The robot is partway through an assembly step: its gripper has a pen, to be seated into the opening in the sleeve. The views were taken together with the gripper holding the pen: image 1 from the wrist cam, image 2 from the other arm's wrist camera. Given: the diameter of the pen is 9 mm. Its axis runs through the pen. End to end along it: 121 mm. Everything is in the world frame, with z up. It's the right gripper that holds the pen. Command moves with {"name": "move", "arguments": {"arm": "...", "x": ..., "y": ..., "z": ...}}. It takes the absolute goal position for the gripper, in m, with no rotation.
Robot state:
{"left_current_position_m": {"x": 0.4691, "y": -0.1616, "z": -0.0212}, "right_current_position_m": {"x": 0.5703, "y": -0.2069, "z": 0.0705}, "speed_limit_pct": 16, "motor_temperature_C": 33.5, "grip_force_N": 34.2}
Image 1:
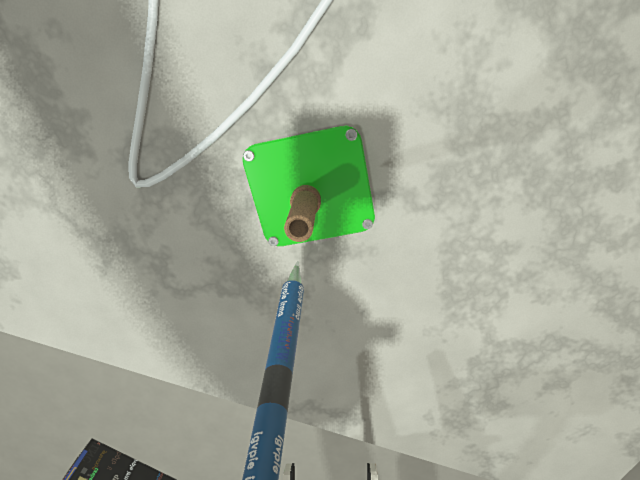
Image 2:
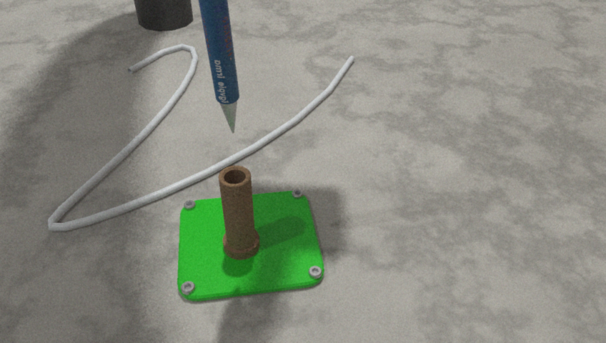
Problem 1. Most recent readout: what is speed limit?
16%
